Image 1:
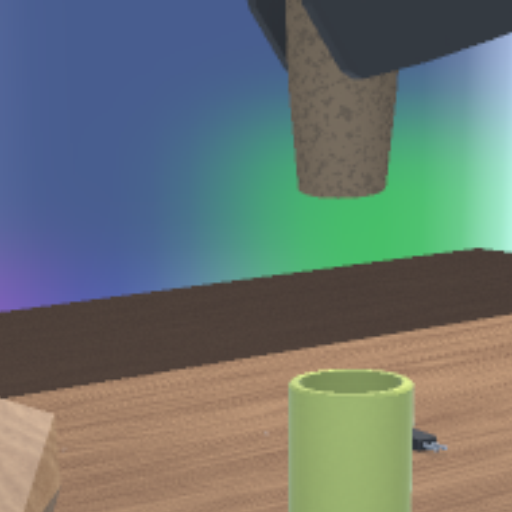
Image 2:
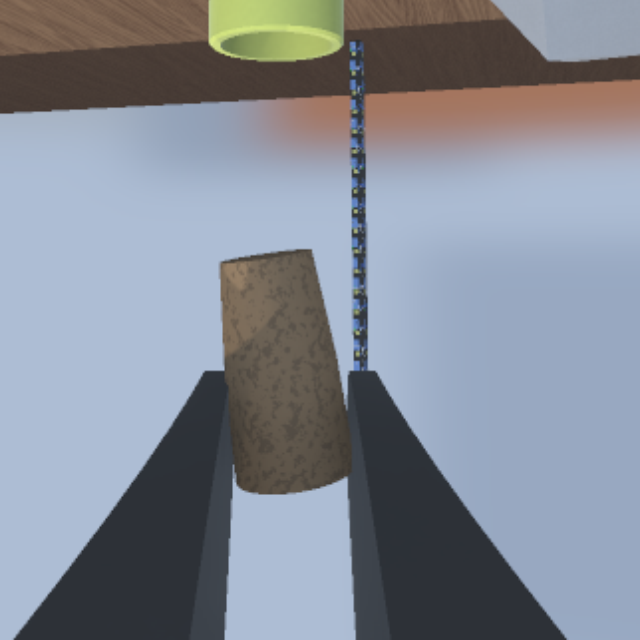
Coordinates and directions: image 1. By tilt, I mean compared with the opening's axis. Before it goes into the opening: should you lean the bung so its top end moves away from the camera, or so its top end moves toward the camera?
away
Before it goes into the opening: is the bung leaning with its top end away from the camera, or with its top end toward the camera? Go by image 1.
toward
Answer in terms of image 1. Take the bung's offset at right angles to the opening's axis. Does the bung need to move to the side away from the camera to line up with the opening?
No
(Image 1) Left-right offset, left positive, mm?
1.3 mm
